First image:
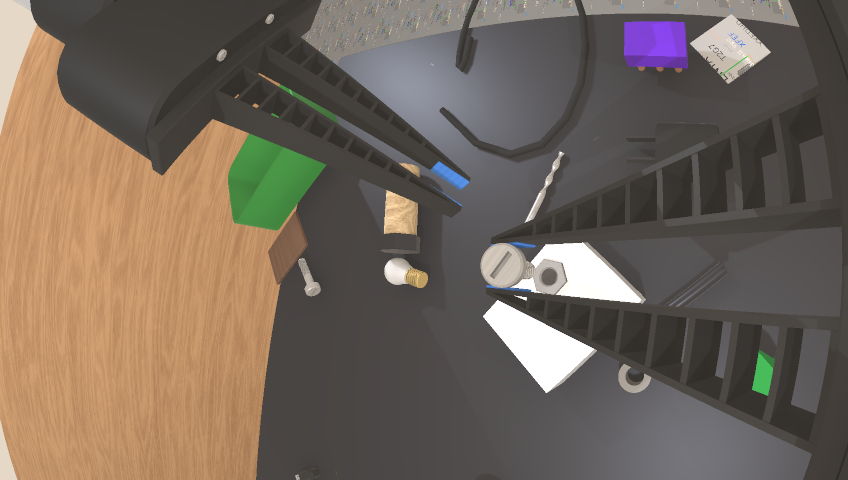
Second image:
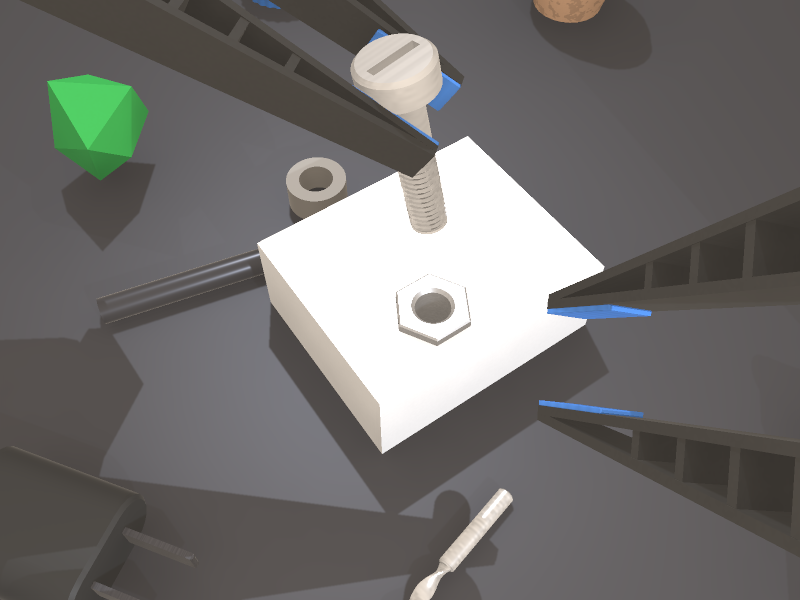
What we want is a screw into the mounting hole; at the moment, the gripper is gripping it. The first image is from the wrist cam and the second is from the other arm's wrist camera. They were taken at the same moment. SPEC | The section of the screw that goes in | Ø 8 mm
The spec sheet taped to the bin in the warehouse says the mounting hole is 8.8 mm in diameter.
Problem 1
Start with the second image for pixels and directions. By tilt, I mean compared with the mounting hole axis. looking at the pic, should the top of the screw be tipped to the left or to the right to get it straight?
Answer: right

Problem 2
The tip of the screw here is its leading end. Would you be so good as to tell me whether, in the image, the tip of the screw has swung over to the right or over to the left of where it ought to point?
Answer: It has swung 10° over to the right.

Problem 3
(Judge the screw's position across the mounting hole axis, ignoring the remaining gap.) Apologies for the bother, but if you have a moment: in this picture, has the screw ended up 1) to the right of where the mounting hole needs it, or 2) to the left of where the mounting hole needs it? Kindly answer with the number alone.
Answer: 2

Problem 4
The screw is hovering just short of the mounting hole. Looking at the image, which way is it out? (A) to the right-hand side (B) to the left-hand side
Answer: B

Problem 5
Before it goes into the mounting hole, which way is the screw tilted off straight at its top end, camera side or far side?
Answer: Far side

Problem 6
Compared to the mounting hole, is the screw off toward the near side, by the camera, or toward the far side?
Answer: Toward the near side, 1 mm.
